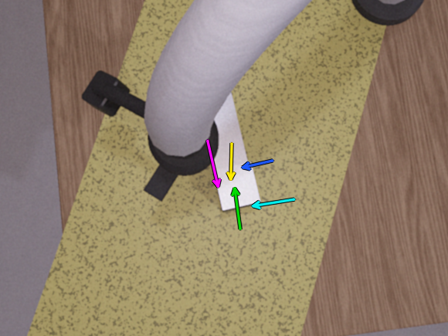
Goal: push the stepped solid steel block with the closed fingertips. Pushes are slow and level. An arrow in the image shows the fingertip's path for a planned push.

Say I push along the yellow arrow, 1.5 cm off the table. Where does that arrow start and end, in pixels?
From (231, 143) to (230, 179)

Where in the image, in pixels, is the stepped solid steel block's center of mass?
(231, 169)

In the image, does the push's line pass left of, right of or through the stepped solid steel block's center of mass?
Through it

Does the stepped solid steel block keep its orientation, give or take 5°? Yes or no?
Yes
